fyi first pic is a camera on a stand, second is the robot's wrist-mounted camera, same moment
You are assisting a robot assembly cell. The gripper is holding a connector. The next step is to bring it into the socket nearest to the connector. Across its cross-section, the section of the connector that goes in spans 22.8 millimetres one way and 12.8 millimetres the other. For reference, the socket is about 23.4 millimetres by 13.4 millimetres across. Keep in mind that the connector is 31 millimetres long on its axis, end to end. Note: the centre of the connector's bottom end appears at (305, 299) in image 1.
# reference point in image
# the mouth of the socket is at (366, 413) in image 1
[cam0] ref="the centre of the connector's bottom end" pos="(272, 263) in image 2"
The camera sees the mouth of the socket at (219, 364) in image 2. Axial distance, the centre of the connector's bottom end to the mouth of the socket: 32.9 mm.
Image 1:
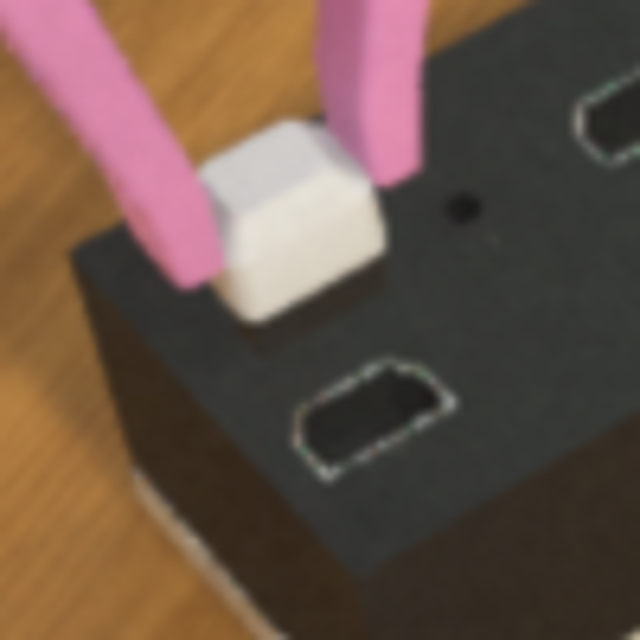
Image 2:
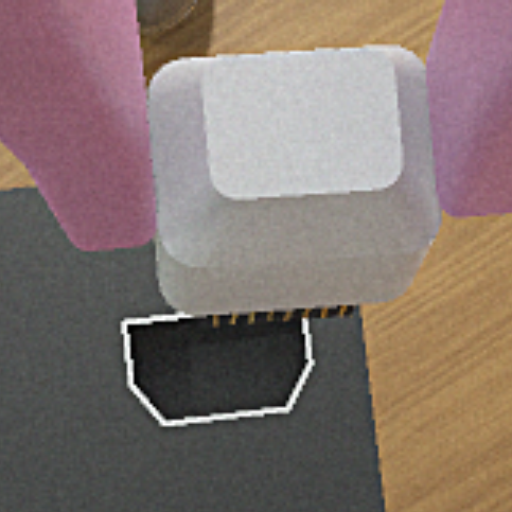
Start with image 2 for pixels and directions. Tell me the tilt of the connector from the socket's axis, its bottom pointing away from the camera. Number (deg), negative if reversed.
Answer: 0
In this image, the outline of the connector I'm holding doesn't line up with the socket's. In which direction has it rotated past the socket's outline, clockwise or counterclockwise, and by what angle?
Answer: Clockwise, 2°.
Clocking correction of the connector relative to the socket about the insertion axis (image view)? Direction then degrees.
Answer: CCW 2 deg
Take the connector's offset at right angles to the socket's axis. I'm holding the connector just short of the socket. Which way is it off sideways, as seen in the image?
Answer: Right.
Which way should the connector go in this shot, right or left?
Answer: It should go left.
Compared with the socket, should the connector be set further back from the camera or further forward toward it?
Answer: Further forward
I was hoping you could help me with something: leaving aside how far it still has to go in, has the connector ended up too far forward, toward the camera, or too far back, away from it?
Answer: back
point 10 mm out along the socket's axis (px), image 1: (357, 374)
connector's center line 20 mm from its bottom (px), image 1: (279, 215)
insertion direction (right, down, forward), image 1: [-0.04, 0.56, 0.82]
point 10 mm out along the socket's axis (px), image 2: (219, 340)
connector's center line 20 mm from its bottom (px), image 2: (290, 181)
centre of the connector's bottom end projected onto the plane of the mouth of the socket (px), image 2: (262, 357)
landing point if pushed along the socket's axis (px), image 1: (336, 432)
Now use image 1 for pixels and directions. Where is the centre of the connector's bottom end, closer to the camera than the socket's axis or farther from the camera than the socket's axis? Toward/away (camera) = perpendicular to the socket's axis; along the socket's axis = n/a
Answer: closer
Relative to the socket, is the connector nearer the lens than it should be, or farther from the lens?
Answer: Nearer
